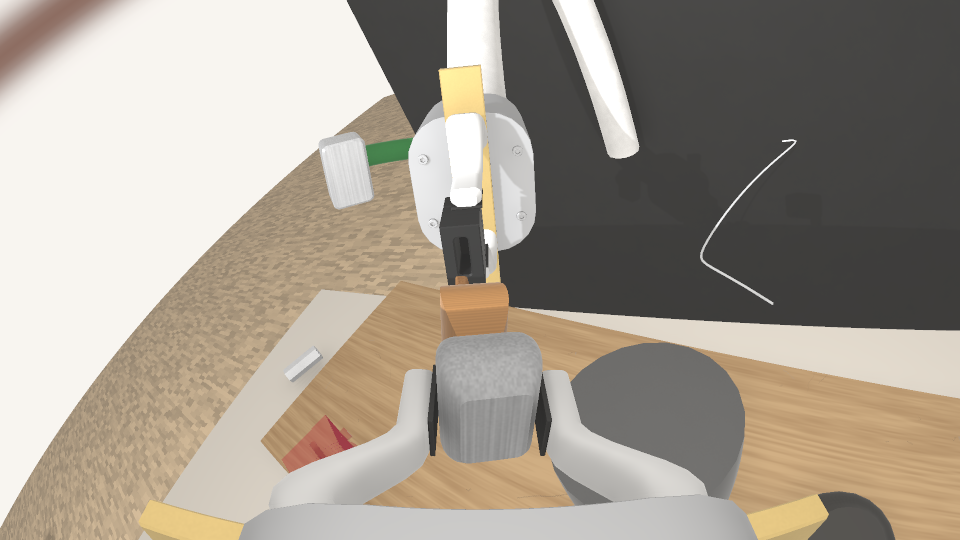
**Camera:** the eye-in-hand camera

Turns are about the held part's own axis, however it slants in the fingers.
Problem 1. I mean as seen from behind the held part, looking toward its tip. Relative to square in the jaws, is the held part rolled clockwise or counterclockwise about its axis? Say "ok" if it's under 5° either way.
ok
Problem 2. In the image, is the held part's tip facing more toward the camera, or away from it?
Away
